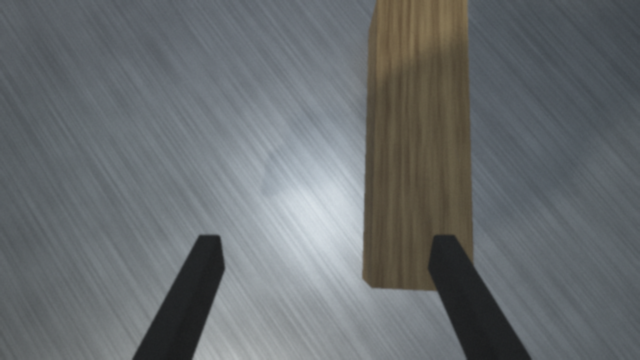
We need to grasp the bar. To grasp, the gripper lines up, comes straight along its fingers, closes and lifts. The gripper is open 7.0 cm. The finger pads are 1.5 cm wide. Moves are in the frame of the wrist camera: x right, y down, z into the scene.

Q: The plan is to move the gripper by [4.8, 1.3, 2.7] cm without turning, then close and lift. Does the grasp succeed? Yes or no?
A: Yes
